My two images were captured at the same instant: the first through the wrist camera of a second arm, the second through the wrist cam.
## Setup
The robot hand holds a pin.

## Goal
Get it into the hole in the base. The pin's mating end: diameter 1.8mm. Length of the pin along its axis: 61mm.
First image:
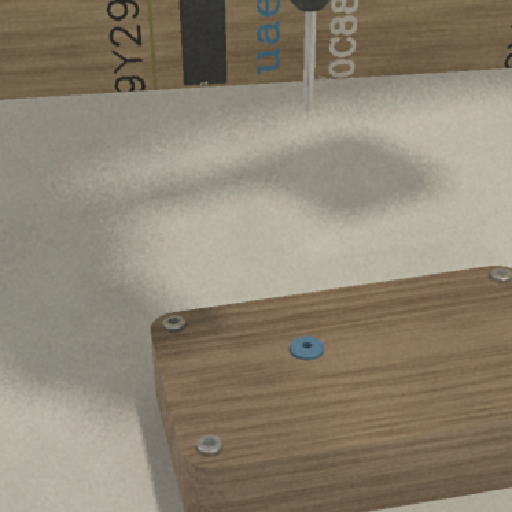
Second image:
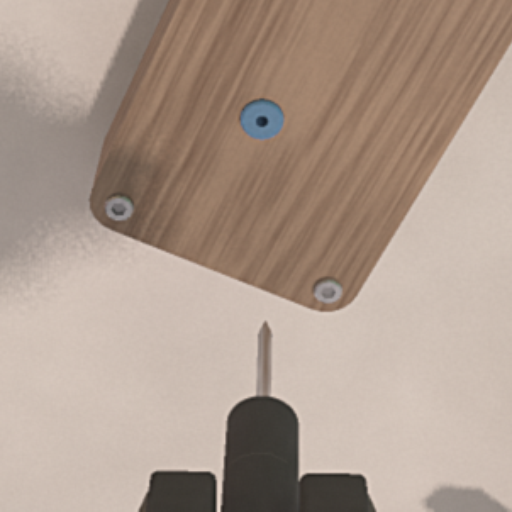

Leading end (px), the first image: (308, 112)
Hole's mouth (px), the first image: (306, 345)
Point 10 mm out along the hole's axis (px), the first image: (308, 306)
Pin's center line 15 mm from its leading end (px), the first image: (310, 25)
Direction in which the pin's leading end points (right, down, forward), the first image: [0.07, 0.78, 0.63]
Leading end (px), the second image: (265, 321)
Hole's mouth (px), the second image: (262, 121)
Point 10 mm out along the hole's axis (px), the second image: (261, 150)
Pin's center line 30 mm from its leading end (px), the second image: (260, 487)
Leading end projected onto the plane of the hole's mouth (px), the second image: (265, 132)
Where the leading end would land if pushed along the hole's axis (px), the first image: (300, 350)
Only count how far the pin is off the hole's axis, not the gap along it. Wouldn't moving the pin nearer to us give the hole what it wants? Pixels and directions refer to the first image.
No
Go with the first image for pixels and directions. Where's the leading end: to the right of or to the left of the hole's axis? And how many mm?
Left, 1.2 mm
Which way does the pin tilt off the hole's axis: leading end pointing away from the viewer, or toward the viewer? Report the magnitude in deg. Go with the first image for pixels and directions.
Toward, 1°
